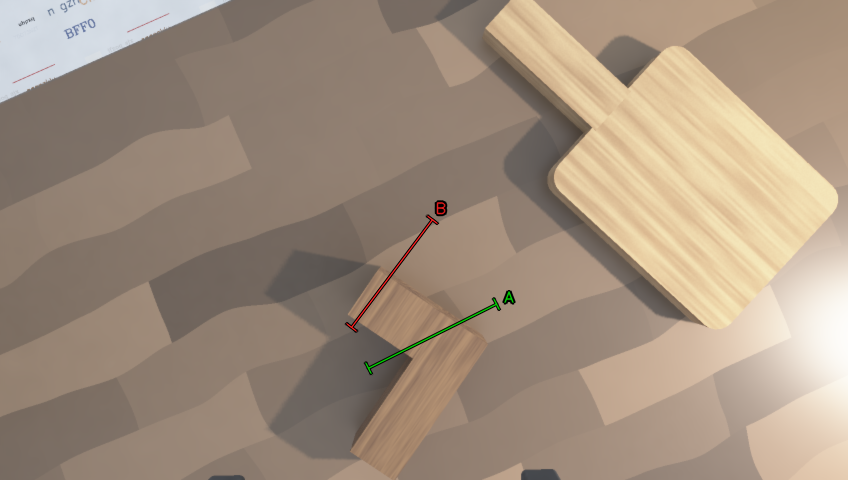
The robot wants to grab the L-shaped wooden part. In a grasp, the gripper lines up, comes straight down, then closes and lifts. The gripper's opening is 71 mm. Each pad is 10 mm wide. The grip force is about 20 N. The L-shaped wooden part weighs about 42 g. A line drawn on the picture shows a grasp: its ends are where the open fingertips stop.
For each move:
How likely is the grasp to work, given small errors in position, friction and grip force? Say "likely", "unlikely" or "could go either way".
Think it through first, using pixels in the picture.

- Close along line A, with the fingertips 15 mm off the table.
Open fingertips: [368, 368] and [496, 304]
Way in: clear.
The fingers overlap it by 8 mm from their tips.
Width at the pads: 35 mm
Once gripped, the pads press on it about 20° from head-on.
Weight: about 42 g
Center of mass: [411, 365], 17 mm horizontally from the middle of where it's gripped
The pads can hold that.
Answer: likely
